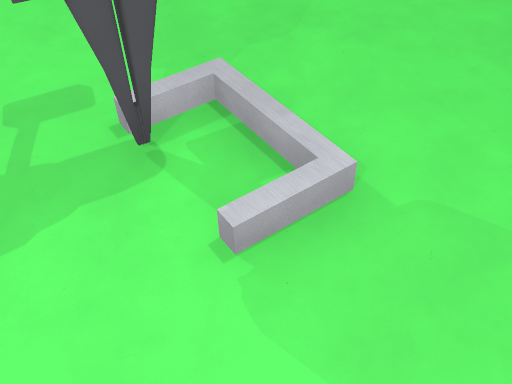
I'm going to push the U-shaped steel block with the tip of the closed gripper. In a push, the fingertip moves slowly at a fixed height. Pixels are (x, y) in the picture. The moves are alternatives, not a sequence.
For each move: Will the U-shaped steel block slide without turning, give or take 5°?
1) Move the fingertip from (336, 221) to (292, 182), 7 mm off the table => Yes.
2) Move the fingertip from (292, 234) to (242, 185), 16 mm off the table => No.
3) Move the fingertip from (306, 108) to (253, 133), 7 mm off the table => Yes.
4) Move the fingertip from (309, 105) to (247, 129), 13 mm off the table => Yes.
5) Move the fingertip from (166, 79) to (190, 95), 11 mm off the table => Yes.
